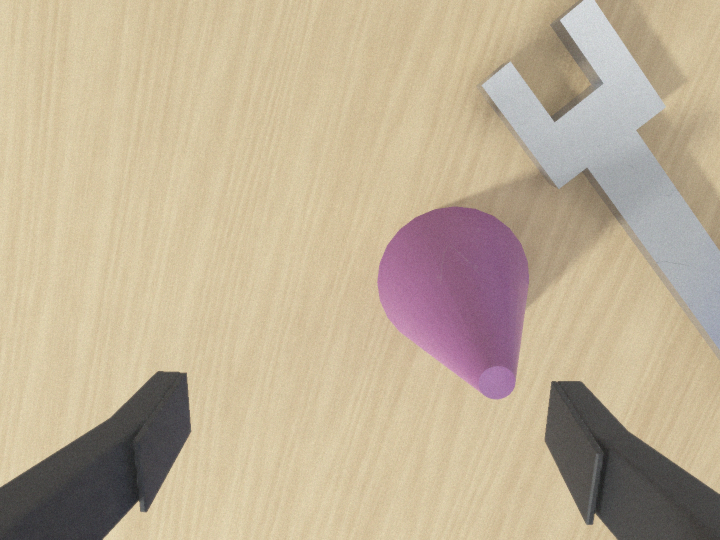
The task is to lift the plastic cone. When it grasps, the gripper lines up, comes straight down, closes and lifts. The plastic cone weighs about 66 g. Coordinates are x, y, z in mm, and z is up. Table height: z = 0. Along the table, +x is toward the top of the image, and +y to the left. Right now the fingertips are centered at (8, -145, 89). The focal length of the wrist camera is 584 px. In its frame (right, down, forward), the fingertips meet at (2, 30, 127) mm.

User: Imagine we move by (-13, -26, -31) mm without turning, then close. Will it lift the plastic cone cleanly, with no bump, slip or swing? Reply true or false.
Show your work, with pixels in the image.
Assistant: Open fingertips: (319, 389) and (605, 396)
Their height above the table: 59 mm
Way in: clear.
The fingers overlap it by 13 mm from their tips.
They only catch its edge, so the first finger pushes it aside.
Answer: false
